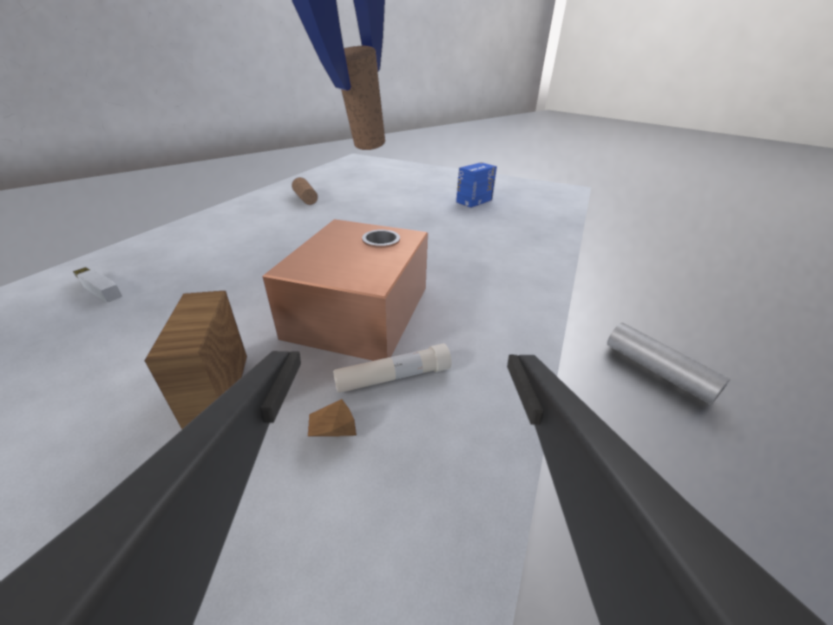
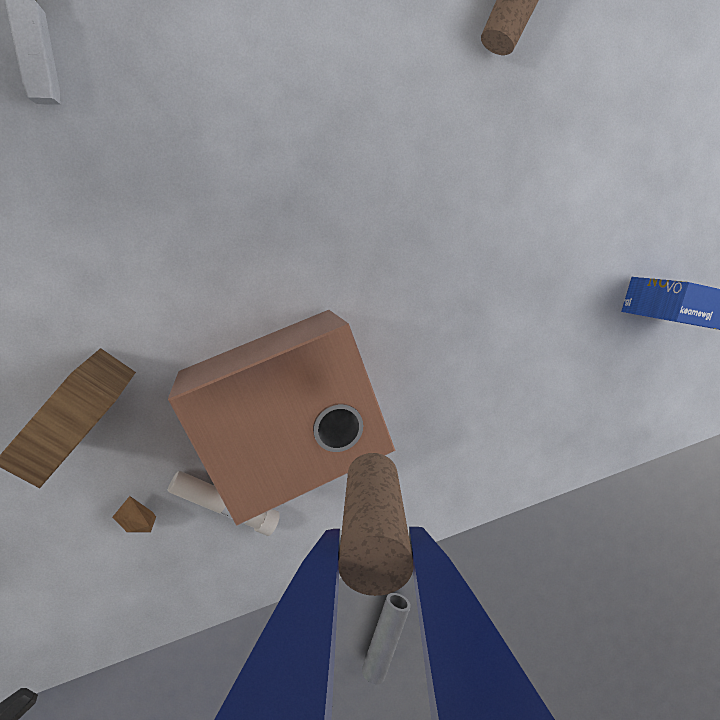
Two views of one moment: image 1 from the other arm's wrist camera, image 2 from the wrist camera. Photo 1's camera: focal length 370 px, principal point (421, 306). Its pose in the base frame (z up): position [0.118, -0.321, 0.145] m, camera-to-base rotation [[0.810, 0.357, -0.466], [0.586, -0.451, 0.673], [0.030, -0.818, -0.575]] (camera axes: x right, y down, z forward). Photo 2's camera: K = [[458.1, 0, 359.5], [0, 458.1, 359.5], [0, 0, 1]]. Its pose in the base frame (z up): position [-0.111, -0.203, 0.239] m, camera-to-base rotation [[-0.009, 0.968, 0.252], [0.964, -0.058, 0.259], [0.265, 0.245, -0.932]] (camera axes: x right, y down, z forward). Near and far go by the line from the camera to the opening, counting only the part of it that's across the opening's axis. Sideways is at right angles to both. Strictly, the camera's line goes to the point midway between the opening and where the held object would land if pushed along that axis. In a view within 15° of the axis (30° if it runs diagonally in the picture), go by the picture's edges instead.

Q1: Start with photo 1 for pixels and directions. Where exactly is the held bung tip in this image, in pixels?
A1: (369, 142)

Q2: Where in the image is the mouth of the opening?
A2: (381, 237)

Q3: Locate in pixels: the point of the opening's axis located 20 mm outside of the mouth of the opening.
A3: (380, 206)

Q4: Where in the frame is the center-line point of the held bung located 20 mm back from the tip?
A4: (363, 103)

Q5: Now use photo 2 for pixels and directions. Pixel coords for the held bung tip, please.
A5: (372, 474)

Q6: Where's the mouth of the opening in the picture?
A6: (338, 428)

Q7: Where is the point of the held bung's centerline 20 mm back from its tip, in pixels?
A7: (373, 511)

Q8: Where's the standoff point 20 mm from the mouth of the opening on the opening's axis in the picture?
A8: (349, 446)

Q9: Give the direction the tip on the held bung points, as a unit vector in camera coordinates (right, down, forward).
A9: [0.01, -0.33, 0.94]

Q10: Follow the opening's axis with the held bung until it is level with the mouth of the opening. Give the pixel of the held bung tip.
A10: (337, 417)

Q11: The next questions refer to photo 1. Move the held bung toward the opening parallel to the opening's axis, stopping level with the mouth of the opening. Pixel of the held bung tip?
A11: (374, 235)

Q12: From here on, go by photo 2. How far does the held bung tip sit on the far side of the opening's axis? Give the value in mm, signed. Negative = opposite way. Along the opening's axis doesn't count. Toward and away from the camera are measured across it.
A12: -5.0

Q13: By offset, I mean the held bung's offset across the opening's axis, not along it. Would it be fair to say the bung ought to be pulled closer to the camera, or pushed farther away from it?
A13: pushed

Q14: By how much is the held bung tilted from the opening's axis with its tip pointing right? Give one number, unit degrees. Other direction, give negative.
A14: +16.1

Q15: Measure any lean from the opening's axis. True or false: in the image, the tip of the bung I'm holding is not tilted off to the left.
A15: True

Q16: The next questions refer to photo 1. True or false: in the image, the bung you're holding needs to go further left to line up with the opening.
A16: False

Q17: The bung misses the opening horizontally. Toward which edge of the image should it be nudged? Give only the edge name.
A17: right
